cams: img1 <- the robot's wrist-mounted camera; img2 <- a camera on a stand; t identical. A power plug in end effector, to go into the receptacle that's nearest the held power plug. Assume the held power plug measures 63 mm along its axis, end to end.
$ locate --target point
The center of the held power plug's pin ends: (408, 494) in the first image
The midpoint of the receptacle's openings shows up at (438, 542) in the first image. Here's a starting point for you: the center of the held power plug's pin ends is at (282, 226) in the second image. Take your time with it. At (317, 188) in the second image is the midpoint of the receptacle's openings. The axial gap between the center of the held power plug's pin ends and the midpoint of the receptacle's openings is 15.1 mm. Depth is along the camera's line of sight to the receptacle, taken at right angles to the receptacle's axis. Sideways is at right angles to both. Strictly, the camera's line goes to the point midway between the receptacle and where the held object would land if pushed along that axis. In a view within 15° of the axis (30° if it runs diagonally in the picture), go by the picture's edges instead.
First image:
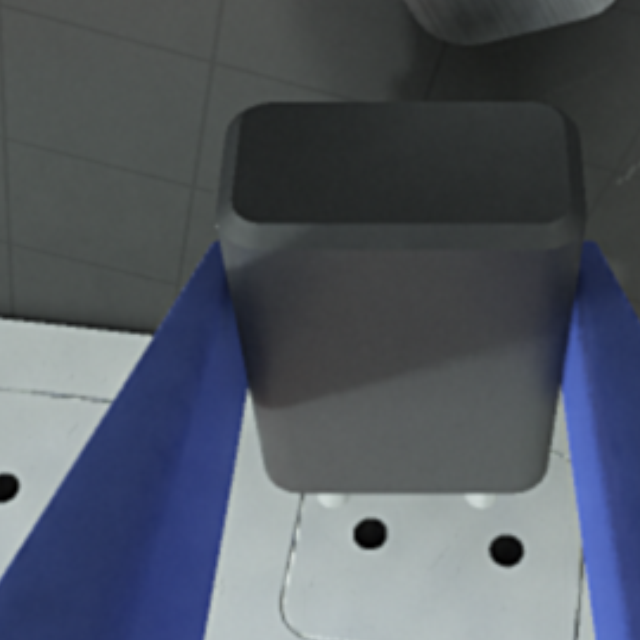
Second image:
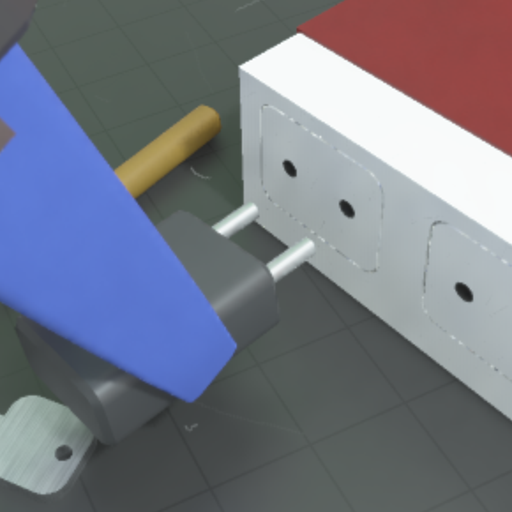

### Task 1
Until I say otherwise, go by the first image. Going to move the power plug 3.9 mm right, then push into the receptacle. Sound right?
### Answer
Not yet. Swing the power plug's rear end 3 deg closer to the camera, pivoting on its leading end. Turn it 8 deg clockwise, as seen from its rear end. Then make that move, and push it straight in.
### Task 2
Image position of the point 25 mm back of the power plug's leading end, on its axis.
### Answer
(406, 388)
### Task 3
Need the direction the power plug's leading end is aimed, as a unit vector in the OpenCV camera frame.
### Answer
[0.00, 0.59, 0.81]
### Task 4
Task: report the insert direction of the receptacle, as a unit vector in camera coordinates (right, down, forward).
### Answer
[0.01, 0.55, 0.84]
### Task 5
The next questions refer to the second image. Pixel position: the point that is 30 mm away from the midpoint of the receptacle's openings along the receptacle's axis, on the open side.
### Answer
(221, 250)
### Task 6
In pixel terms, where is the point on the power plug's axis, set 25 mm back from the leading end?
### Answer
(198, 285)
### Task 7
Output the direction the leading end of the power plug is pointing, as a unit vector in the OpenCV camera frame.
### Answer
[0.79, -0.49, 0.38]
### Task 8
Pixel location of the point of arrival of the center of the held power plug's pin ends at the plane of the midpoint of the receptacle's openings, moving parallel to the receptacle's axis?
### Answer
(329, 195)
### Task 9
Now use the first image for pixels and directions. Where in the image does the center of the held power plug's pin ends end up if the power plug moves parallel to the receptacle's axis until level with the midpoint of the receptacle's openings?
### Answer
(410, 542)
